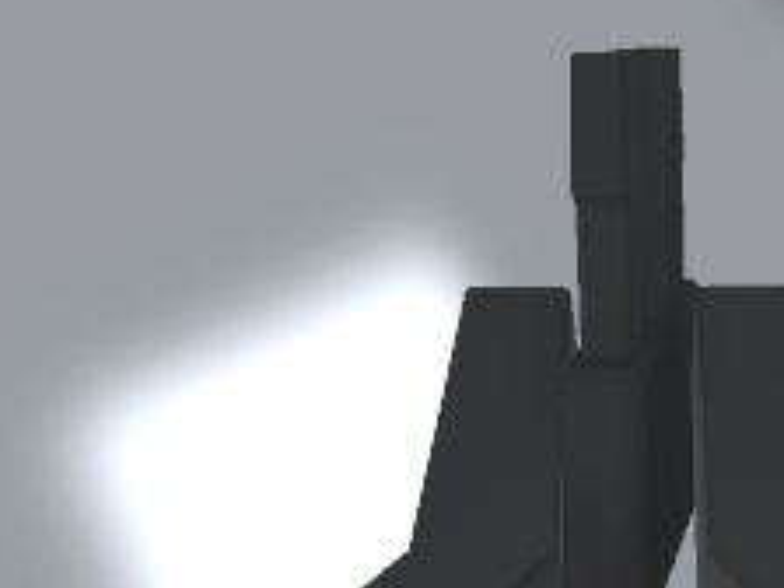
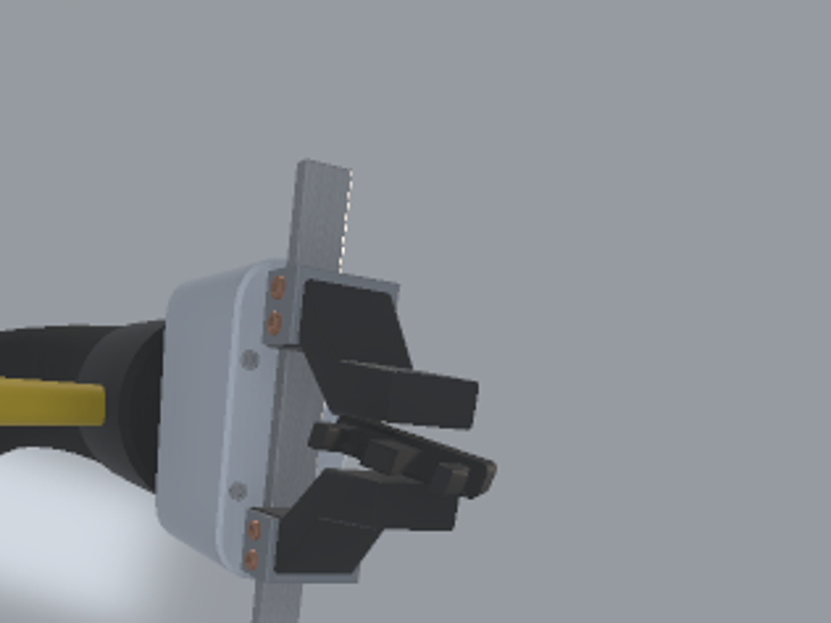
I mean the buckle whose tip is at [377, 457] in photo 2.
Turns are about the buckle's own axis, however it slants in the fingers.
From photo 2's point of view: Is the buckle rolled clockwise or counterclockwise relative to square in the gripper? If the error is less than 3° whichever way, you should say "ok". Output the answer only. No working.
Clockwise

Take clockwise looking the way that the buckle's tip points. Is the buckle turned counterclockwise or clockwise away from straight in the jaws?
Counterclockwise
